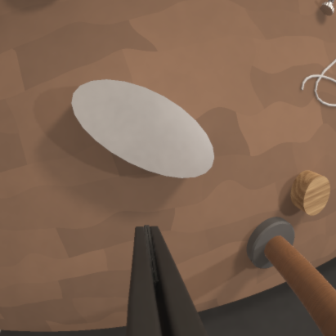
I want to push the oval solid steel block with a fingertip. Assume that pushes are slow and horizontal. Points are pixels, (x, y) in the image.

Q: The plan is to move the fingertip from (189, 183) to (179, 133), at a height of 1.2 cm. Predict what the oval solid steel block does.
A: It slides, and turns counterclockwise by about 20° (seen from above).

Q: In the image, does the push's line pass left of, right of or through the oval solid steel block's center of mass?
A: Right of it

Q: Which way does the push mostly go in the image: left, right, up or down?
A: up
